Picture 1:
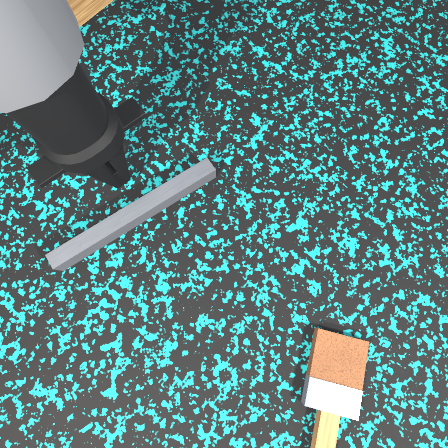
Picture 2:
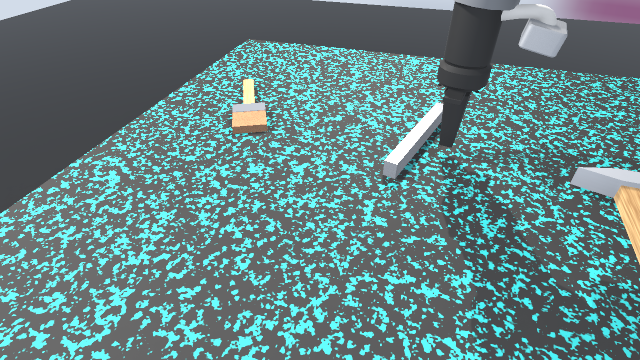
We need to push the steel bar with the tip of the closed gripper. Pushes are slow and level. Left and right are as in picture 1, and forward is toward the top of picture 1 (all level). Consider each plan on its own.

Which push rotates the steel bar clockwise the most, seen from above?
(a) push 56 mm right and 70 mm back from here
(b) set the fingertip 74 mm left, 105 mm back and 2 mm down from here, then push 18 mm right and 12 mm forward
(a)

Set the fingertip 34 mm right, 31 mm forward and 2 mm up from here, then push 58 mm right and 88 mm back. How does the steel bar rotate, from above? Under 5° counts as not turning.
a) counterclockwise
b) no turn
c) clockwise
c

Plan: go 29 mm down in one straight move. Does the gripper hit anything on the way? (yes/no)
yes

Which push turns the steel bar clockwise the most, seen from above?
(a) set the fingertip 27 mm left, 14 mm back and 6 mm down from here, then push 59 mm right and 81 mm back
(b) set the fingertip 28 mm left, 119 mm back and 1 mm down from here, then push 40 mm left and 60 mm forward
(b)

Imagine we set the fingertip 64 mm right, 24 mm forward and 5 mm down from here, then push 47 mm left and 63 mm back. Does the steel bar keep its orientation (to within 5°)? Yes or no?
No

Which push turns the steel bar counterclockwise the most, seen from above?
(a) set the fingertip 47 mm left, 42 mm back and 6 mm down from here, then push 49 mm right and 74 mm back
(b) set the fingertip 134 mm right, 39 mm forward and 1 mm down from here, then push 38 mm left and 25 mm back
(a)

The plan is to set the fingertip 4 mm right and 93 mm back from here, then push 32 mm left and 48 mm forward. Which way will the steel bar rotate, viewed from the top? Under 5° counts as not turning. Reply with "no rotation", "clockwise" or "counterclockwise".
clockwise

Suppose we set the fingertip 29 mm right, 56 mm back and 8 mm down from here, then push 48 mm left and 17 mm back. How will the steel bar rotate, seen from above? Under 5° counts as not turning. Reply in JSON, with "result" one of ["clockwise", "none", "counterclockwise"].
{"result": "none"}

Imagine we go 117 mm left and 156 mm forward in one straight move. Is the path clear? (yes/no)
no

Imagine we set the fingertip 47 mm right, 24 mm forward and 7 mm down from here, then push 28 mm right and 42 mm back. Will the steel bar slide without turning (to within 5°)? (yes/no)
no

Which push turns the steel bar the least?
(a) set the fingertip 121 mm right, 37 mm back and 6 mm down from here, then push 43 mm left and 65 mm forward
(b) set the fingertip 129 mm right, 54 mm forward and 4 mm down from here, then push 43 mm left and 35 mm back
(b)
